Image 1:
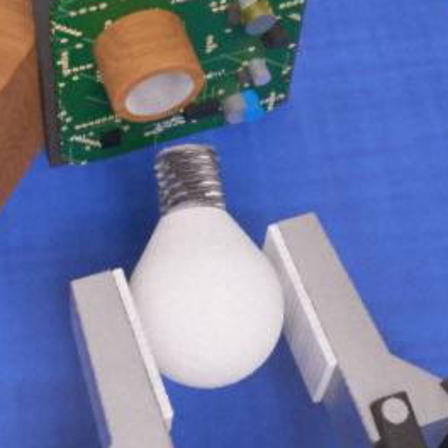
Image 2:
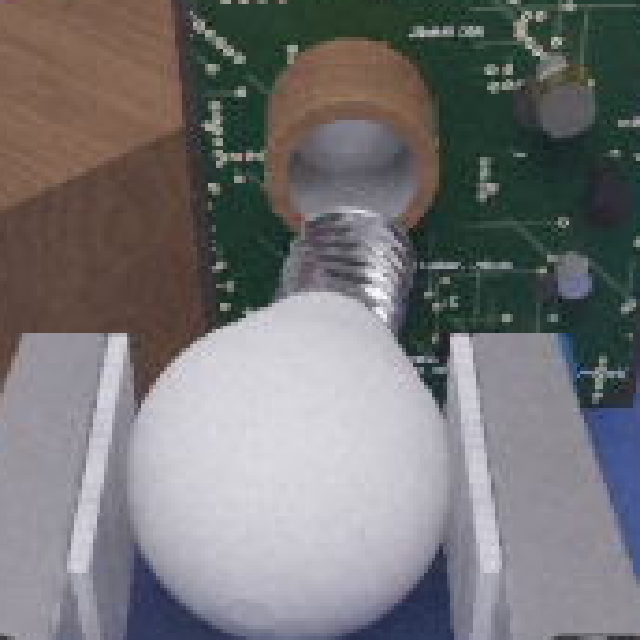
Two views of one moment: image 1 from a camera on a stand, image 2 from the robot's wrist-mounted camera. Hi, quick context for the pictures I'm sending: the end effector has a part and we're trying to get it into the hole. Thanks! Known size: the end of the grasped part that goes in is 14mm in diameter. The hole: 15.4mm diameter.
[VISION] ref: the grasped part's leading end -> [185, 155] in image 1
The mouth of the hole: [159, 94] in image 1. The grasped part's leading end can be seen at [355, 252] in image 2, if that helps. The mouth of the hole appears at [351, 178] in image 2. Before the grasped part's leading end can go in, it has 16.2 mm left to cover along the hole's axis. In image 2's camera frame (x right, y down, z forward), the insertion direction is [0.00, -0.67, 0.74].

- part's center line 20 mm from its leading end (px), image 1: [197, 247]
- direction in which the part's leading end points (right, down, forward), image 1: [-0.10, -0.89, 0.45]
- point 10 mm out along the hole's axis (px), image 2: [353, 225]
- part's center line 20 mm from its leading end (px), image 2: [316, 385]
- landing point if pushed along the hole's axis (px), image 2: [351, 175]
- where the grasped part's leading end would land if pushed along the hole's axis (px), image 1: [160, 92]
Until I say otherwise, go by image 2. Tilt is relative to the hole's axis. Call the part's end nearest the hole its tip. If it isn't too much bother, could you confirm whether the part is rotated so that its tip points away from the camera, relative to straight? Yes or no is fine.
No
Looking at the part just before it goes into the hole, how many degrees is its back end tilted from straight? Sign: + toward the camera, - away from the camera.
-8°
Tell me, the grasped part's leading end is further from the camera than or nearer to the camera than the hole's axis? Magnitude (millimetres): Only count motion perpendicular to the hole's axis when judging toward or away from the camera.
0 mm
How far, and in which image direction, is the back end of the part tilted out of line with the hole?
13° to the left
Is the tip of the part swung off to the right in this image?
Yes.
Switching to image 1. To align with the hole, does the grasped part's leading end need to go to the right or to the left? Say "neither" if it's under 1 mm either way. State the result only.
neither
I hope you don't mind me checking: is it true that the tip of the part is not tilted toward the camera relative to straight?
No
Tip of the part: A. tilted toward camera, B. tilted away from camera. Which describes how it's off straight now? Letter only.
A
